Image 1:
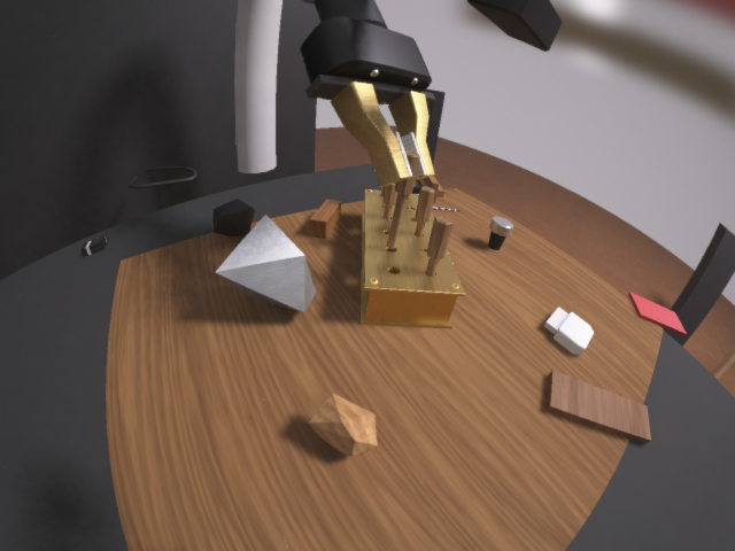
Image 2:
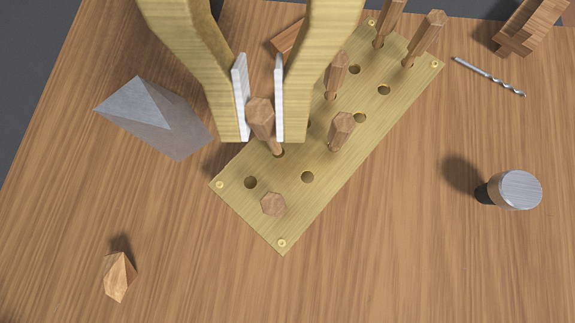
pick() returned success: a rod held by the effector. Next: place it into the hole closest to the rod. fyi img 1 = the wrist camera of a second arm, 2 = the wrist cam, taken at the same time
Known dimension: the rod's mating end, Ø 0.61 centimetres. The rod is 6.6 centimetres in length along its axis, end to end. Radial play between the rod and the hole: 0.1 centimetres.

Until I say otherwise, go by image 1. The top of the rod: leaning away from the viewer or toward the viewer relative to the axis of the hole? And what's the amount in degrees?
3 deg toward

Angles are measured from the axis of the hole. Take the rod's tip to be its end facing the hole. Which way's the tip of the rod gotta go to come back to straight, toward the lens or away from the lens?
Toward

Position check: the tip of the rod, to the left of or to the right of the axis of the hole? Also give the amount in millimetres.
0.6 mm left

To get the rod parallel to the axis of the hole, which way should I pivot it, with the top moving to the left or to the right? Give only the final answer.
Left
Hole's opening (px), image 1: (391, 249)
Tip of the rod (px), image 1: (390, 246)
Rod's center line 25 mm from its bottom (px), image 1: (398, 214)
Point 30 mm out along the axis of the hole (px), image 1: (397, 209)
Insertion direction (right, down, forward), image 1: [-0.09, 0.78, 0.62]
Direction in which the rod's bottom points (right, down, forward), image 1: [-0.14, 0.73, 0.67]
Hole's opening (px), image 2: (278, 152)
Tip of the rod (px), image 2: (277, 150)
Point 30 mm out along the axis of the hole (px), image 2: (272, 135)
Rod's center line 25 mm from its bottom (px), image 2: (272, 139)
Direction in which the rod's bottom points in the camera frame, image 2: [0.06, 0.17, 0.98]
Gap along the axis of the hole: 2.4 mm
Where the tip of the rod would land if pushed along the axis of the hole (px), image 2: (277, 151)
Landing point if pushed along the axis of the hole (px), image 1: (390, 249)

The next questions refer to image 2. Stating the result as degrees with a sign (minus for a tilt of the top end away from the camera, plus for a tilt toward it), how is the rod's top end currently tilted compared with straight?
+4°
